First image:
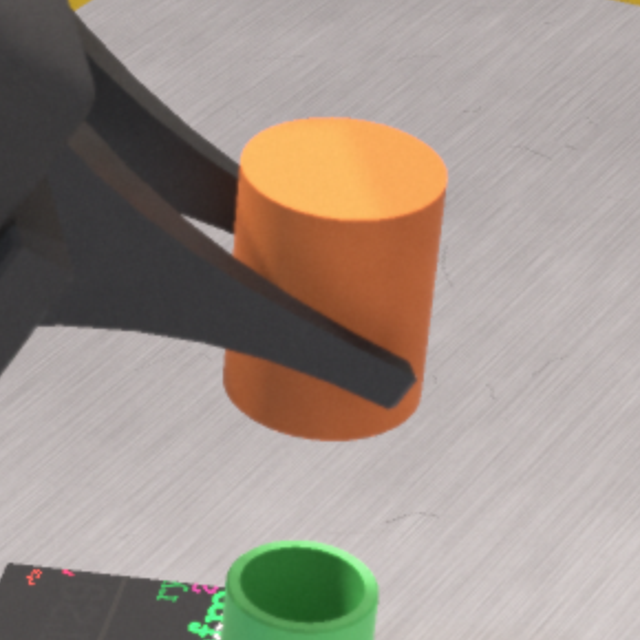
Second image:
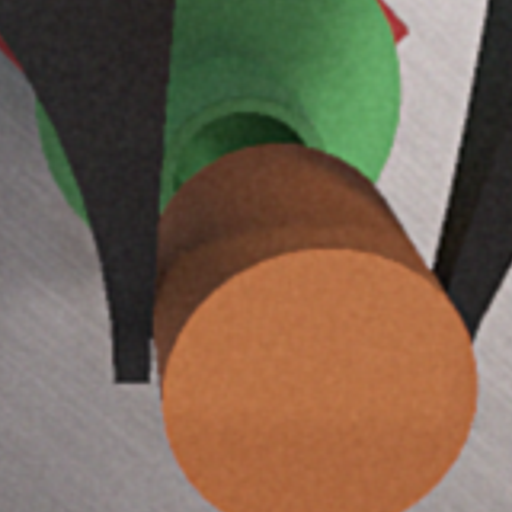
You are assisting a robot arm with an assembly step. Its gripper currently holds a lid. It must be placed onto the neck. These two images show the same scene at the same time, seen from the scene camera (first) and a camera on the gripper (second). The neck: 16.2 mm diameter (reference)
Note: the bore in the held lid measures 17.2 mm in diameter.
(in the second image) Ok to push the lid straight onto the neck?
Yes. It's lined up and straight, so guide it straight on.
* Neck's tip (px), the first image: (302, 584)
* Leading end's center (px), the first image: (321, 386)
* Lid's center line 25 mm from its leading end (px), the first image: (343, 171)
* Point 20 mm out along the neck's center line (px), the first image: (318, 426)
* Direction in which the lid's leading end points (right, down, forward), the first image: [-0.07, 0.86, 0.50]
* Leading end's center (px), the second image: (274, 268)
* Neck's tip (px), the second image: (244, 182)
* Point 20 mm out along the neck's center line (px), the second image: (267, 250)
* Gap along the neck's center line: 25 mm
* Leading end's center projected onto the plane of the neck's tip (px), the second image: (245, 181)
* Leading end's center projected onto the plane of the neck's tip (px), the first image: (301, 583)
